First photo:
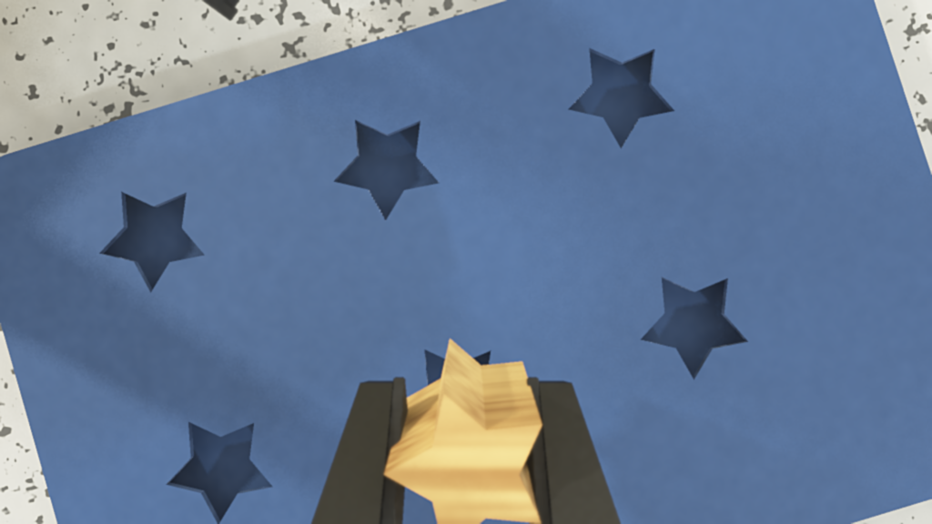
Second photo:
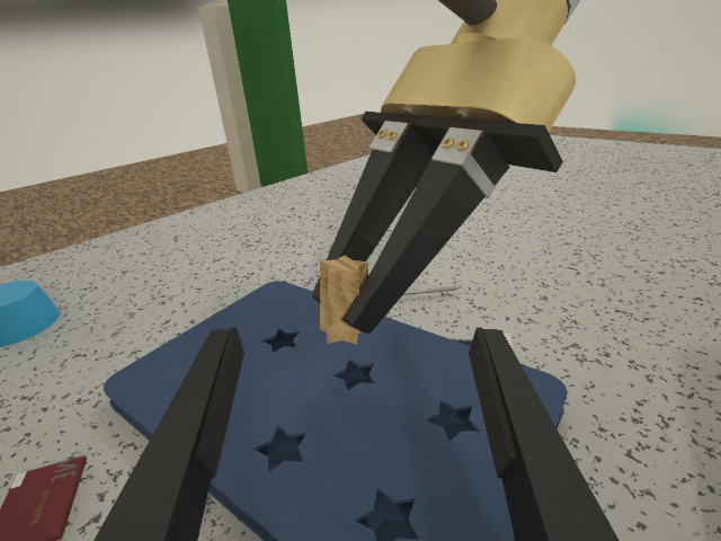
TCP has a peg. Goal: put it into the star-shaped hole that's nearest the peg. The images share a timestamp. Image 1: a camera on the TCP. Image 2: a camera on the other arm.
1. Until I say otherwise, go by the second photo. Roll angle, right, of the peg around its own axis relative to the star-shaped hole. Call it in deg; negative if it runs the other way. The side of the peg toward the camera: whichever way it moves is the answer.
-17
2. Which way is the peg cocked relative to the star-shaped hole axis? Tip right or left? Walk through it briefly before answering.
Tip at [342, 333]
30 mm back along its center line: [343, 277]
If it were straight, that would be at [337, 279]
The difference has a component of 7.2 px right
At about 2.18 px/mm, that's 7.2 / 2.18 = 3.3 mm
Its back end leans asin(3.3 / 30) = 6° that way, so its tip points left
Final answer: left
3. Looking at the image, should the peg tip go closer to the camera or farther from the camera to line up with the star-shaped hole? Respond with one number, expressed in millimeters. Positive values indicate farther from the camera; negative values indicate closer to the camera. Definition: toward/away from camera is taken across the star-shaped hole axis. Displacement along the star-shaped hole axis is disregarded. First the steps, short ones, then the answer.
Tip at [342, 333], star-shaped hole at [355, 373]
Gap along the axis ≈ 26.0 mm
Pushed straight in, it lands at [347, 373]
Its miss has a component of 1.2 px farther from the camera
Scale that way ≈ 1.34 px/mm
Offset = 1.2 / 1.34 = 0.9 mm
Final answer: -0.9
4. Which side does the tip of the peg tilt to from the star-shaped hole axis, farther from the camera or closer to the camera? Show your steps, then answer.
If it were straight, the peg would be seen about 53° from end-on
It's seen about 58° from end-on
Its back end leans 58 - 53 = 5° farther from the camera, so its tip points closer to the camera
Final answer: closer
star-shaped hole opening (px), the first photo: [456, 395]
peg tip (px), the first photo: [469, 398]
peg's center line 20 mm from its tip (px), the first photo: [470, 434]
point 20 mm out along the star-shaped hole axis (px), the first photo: [454, 410]
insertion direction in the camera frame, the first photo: [0.01, 0.03, 1.00]
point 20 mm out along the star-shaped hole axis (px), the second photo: [352, 343]
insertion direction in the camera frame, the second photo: [0.07, 0.89, 0.46]
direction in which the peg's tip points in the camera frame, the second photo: [-0.03, 0.93, 0.38]
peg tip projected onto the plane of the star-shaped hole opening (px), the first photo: [470, 381]
